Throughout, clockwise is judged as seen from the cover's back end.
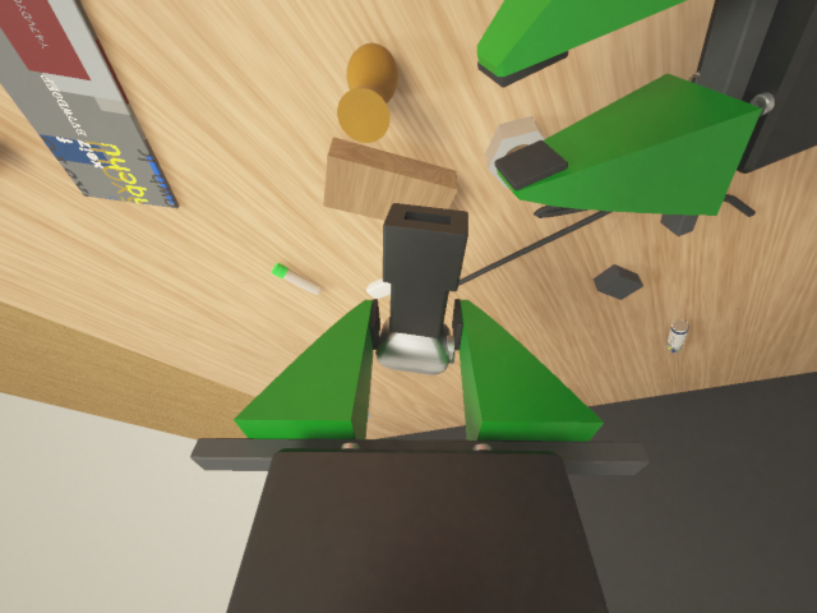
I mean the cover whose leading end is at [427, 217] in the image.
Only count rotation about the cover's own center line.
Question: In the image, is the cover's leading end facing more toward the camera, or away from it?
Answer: Toward
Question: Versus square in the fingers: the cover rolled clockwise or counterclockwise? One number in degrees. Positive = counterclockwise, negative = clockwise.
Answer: 6.8
